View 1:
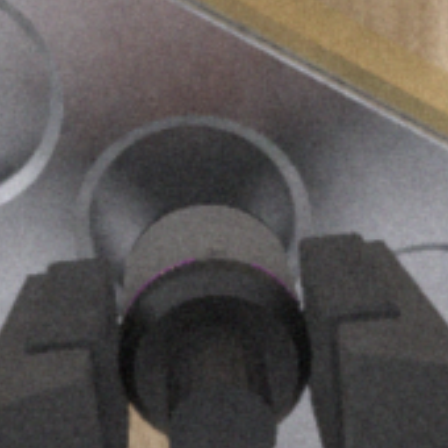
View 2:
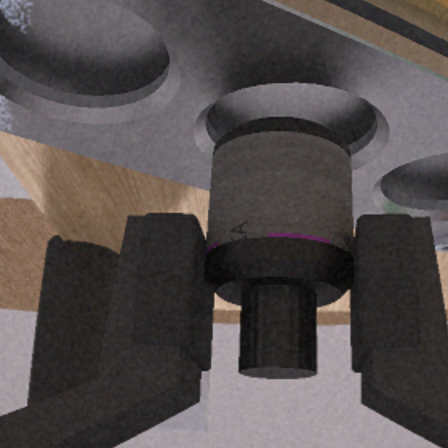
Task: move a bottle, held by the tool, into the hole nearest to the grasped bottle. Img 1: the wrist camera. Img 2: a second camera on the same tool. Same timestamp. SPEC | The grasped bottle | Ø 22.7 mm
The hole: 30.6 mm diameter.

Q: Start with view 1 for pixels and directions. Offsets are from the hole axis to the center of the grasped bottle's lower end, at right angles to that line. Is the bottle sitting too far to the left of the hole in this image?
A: No
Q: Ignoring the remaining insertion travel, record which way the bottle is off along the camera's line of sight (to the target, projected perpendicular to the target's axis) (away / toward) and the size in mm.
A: Away, 4.6 mm
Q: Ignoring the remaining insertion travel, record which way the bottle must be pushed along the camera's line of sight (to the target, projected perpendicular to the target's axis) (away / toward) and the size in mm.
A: Toward, 4.6 mm
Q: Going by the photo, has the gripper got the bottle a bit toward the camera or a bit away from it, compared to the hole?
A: A bit away from the camera, 4.6 mm.
